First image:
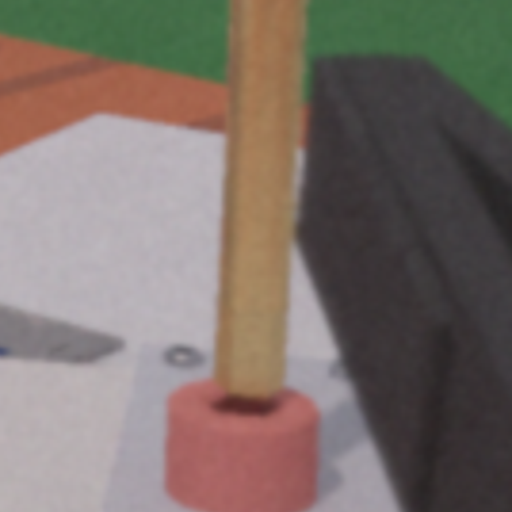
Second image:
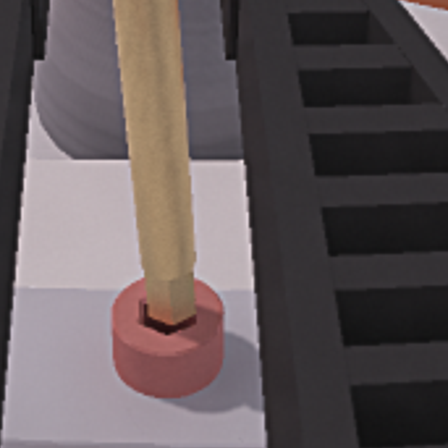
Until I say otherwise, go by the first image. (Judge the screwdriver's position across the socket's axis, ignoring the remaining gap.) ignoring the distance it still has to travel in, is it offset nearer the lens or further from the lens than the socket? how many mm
further from the lens, 0.7 mm

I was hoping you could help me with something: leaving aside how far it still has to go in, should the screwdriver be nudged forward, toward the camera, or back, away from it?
forward

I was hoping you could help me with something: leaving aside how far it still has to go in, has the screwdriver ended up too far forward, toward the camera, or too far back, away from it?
back

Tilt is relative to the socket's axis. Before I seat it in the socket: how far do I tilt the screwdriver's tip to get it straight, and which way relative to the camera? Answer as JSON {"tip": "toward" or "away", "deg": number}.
{"tip": "toward", "deg": 3}

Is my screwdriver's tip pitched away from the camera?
Yes.
